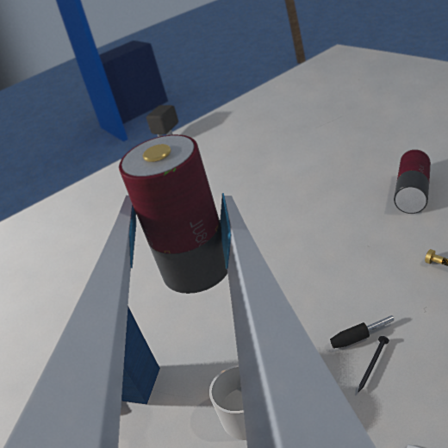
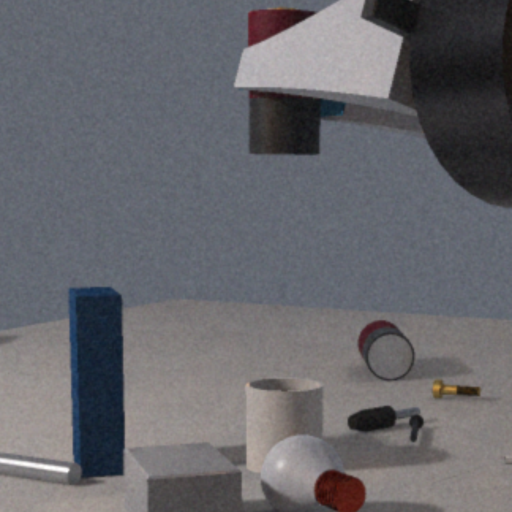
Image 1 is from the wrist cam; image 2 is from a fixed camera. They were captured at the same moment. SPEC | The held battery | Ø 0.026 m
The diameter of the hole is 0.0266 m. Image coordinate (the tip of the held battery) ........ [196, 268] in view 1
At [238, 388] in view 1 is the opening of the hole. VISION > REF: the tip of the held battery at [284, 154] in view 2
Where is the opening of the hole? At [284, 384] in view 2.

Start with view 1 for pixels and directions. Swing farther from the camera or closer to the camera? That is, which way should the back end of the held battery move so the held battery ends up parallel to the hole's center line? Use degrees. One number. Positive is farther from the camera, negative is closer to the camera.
0

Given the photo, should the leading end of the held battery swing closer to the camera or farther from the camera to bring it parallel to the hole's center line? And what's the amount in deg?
0°

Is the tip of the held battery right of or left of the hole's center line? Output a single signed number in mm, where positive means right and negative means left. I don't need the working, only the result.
0
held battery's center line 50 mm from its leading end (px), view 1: [157, 154]
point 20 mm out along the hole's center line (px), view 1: [230, 366]
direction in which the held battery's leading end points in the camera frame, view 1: [0.27, 0.88, 0.40]
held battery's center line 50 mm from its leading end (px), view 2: [284, 12]
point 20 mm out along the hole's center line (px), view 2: [284, 331]
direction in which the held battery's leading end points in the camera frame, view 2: [-0.01, 0.99, 0.17]
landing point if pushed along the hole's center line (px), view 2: [284, 384]
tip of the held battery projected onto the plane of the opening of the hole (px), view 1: [238, 388]
